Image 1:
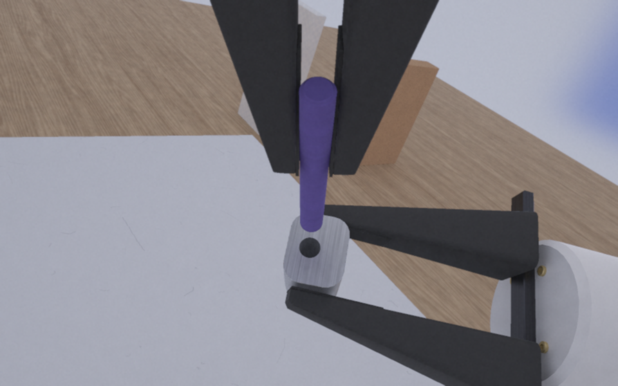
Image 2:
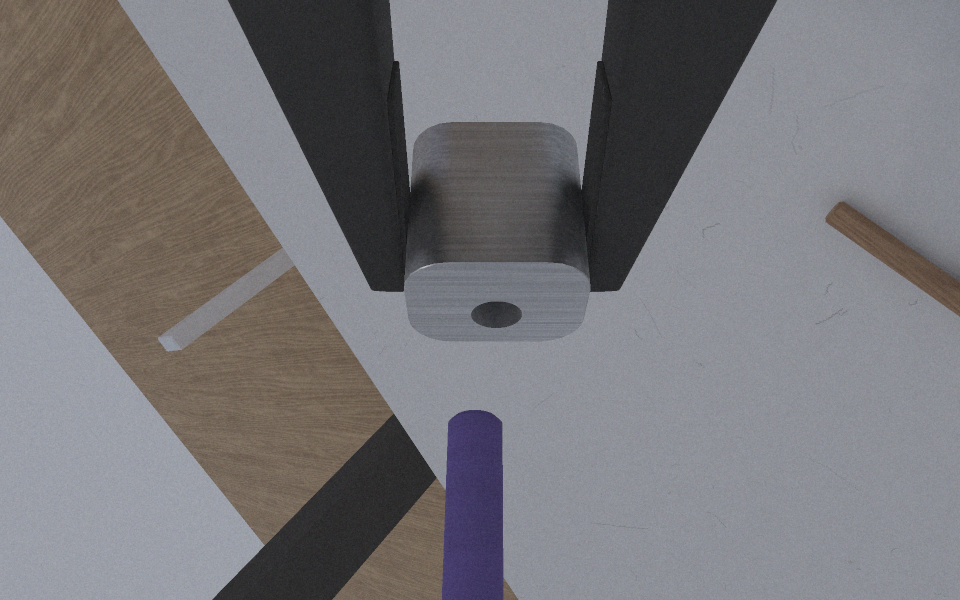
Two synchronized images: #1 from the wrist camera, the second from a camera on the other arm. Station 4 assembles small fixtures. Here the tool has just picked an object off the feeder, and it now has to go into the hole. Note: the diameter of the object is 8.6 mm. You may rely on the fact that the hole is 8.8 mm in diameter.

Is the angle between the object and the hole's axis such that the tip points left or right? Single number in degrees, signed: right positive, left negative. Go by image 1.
0
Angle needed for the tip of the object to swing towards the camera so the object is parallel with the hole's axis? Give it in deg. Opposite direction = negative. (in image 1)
-1
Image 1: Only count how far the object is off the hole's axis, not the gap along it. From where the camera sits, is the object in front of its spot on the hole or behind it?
behind
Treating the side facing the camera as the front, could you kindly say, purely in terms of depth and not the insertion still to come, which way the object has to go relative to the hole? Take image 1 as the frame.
Toward the front
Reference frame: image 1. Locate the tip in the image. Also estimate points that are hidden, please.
(311, 222)
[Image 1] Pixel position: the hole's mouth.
(309, 247)
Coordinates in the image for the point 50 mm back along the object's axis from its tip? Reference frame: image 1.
(314, 155)
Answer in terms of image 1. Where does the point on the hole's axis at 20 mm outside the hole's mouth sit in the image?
(311, 230)
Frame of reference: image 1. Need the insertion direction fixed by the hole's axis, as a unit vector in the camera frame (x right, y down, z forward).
[-0.02, 0.42, 0.91]
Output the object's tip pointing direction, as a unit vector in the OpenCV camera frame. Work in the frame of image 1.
[-0.02, 0.43, 0.90]
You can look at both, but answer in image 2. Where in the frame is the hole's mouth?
(496, 315)
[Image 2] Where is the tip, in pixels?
(475, 418)
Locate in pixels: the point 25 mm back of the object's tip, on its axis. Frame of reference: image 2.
(472, 584)
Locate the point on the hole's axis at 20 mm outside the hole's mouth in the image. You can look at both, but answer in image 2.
(498, 423)
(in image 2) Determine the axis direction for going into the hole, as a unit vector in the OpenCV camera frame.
[0.00, -0.84, 0.54]
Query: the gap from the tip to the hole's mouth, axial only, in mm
18.8 mm
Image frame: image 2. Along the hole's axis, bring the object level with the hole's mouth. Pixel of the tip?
(475, 316)
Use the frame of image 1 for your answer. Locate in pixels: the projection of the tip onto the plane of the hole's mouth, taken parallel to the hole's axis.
(310, 239)
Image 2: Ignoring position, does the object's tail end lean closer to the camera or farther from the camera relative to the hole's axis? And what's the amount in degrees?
0°
